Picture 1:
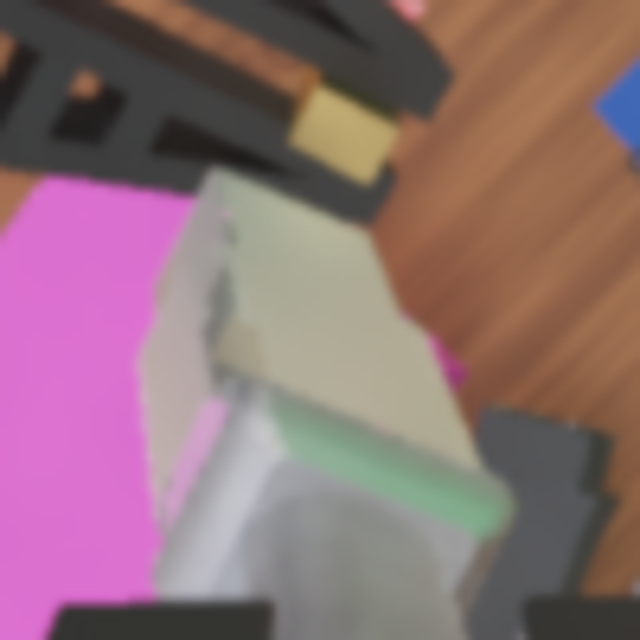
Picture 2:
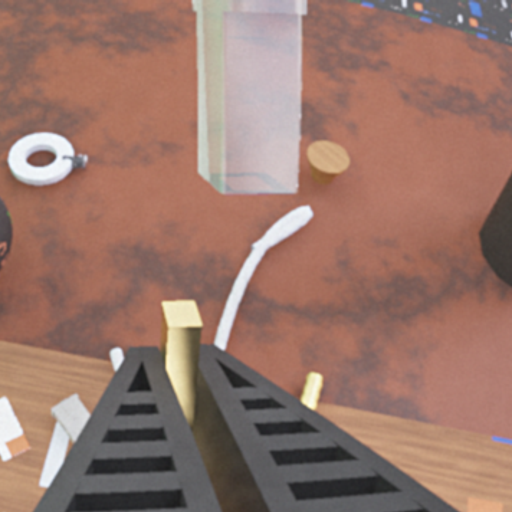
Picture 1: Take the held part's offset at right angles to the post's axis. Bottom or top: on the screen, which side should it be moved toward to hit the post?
top
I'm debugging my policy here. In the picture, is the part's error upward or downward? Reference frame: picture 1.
Downward
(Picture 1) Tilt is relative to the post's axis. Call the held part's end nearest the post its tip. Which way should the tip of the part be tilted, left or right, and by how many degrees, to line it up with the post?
Right, 6 degrees
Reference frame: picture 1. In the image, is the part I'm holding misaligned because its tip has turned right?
No
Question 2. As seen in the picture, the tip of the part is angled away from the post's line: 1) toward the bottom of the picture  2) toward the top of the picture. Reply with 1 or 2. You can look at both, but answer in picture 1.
2
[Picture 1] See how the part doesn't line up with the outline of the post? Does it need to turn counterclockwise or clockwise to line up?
clockwise
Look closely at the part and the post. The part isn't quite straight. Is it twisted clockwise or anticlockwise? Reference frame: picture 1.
anticlockwise
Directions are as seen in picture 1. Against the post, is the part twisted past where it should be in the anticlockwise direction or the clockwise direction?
anticlockwise
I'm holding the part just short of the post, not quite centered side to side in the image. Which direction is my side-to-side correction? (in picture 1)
Rightward.
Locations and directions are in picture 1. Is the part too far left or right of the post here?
left
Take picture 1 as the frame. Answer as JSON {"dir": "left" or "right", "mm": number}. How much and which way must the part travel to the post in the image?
{"dir": "right", "mm": 5.7}
